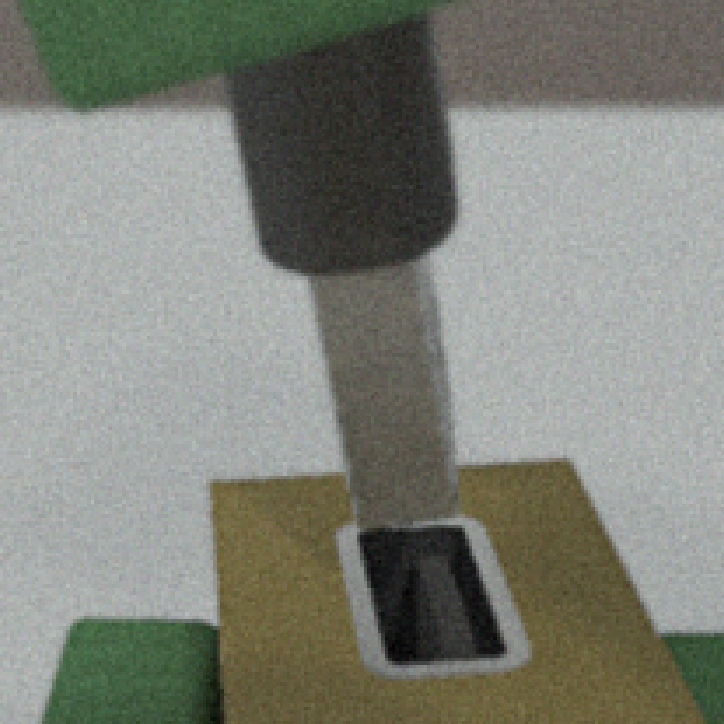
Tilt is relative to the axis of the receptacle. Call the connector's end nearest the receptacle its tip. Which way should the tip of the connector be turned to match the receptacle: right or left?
Left
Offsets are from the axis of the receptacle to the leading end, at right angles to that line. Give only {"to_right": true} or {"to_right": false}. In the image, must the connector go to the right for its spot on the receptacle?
{"to_right": true}
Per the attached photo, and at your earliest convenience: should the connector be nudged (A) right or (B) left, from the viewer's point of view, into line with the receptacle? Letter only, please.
A
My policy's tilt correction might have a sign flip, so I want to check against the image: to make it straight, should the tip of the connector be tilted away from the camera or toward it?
The tip should be tilted toward the camera.
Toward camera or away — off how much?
3.3 mm away from the camera.
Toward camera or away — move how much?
3.3 mm toward the camera.
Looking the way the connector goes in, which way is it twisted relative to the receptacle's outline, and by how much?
Clockwise, 7°
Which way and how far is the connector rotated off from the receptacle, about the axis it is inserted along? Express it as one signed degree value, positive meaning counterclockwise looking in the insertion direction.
-7°
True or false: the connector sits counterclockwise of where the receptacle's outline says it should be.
False.
